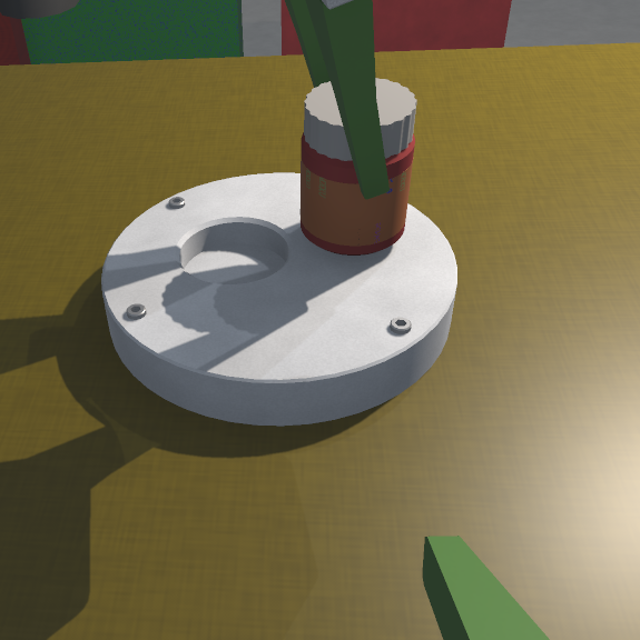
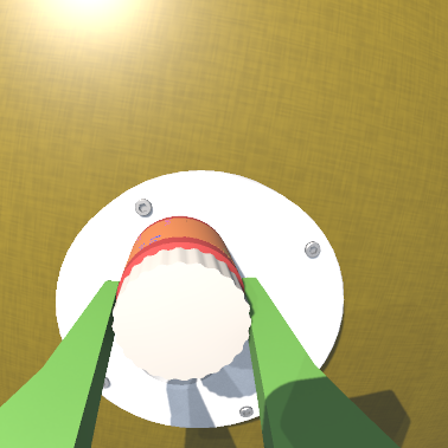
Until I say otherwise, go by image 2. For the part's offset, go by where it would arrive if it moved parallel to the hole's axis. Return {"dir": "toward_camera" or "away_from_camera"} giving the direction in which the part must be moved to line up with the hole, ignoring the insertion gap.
{"dir": "away_from_camera"}
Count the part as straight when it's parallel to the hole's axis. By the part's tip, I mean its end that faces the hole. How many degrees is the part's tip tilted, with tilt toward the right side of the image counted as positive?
-2°
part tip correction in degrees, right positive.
2
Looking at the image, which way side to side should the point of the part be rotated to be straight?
Right
